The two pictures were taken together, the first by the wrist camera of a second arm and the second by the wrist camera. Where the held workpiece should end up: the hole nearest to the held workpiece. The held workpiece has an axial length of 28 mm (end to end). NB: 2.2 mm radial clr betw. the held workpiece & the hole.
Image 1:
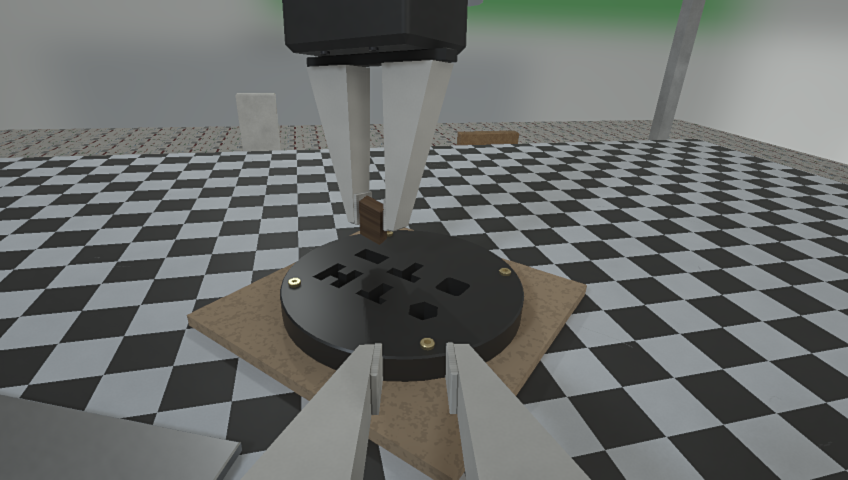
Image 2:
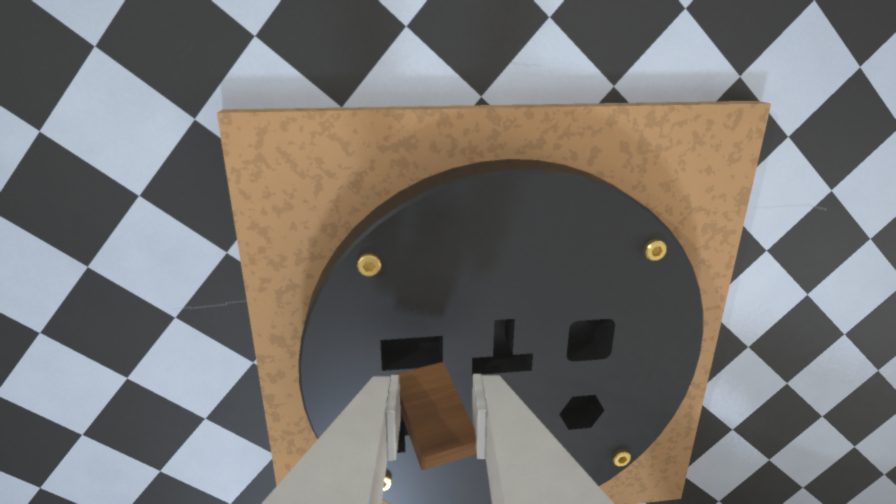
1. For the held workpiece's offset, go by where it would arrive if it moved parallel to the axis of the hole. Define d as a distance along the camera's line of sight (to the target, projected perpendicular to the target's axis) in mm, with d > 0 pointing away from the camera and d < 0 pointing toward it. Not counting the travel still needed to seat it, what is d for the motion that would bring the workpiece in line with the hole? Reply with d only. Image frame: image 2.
1.1

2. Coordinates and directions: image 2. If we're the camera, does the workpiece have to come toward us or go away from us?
away from us

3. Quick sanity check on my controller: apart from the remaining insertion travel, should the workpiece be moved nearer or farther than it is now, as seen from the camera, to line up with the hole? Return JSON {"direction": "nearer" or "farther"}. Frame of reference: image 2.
{"direction": "farther"}

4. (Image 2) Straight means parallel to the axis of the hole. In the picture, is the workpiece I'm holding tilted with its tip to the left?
Yes

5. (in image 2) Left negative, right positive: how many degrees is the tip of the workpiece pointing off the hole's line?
-12°

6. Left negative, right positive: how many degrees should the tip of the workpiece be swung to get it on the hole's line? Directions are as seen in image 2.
12°

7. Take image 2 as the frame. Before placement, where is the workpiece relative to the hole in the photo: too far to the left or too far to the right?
It's too far to the right.

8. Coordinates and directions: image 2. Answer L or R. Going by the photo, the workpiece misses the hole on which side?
R

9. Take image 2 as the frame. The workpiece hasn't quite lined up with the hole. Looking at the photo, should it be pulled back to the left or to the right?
It should be pulled back to the left.

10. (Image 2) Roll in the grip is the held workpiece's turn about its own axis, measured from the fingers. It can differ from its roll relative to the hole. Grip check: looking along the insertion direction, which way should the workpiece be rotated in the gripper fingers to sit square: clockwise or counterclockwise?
Counterclockwise

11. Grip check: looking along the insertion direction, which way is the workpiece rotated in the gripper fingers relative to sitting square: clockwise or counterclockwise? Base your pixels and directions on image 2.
Clockwise

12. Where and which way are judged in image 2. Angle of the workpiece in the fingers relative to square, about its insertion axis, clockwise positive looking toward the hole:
+2°

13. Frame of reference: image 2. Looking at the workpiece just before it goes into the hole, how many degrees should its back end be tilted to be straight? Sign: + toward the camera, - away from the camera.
+16°
